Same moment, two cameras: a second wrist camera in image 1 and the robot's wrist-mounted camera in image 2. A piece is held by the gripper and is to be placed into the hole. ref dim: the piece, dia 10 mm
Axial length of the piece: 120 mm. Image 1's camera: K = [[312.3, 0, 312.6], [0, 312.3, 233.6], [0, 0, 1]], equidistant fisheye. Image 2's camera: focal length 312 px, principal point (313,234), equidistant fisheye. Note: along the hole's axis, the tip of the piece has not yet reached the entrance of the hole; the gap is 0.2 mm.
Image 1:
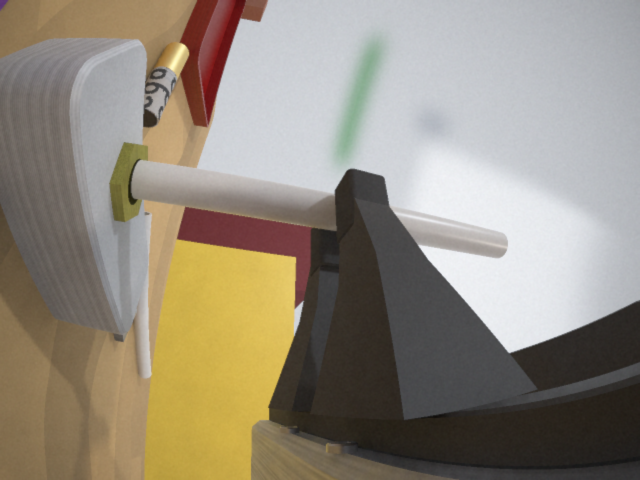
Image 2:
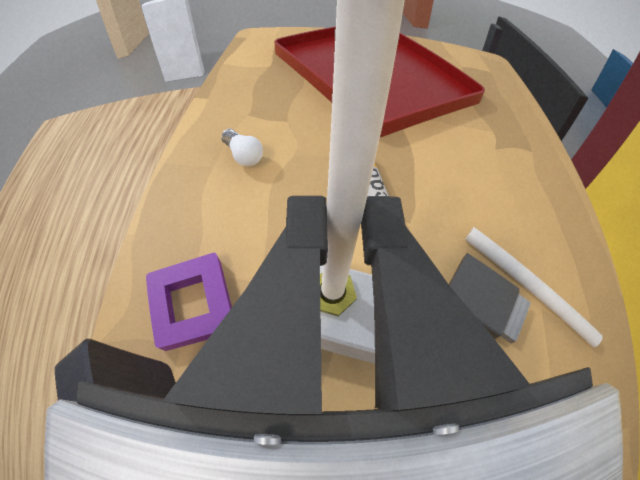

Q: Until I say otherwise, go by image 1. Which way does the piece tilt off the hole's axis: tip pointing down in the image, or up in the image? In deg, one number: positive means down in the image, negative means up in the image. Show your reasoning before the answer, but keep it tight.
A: Tip at (138,179)
50 mm back along its center line: (323,210)
If it were straight, that would be at (323,210)
The difference has a component of 0.0 px up in the image
At about 3.71 px/mm, that's 0.0 / 3.71 = 0.0 mm
Its rear end leans asin(0.0 / 50) = 0° that way
Final answer: 0
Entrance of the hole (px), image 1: (136,181)
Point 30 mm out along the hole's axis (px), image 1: (248,199)
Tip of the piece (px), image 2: (333,288)
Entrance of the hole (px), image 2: (332,291)
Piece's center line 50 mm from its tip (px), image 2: (342,226)
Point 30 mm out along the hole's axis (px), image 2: (337,260)
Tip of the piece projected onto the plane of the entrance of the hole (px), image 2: (333,288)
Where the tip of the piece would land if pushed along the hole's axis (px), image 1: (137,179)

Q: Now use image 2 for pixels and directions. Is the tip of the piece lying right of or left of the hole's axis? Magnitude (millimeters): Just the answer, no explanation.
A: Right, 0.1 mm

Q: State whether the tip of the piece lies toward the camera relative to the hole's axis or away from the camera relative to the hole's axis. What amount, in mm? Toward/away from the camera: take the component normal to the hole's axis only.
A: Away, 1.1 mm
